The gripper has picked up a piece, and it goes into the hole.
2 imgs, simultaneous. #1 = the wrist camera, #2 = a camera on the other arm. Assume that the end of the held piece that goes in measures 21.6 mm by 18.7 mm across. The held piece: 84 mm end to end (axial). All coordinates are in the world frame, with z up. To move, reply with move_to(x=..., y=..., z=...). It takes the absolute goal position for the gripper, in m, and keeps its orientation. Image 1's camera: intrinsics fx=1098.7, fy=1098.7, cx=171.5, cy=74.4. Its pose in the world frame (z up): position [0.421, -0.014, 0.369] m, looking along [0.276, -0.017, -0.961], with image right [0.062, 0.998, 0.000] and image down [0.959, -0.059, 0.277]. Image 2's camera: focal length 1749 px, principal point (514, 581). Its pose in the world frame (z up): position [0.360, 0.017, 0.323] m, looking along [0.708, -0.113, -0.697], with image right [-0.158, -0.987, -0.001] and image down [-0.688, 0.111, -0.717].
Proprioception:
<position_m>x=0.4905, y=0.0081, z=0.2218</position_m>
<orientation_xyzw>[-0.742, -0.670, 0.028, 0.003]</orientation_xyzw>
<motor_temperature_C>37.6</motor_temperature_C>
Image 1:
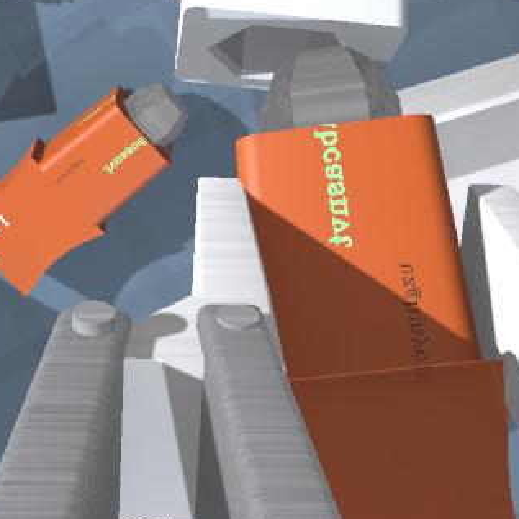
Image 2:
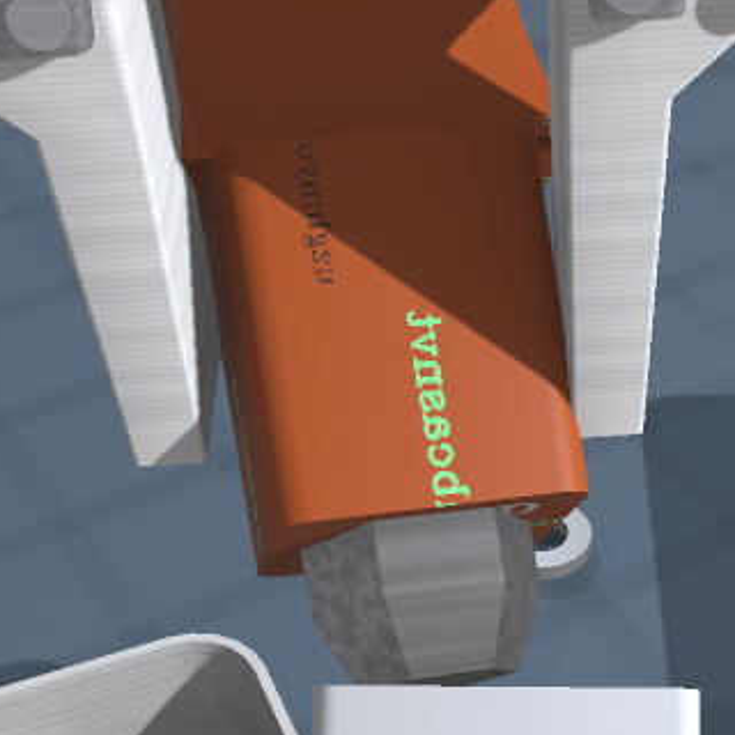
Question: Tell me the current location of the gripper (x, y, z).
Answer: x=0.4905, y=0.0081, z=0.2218
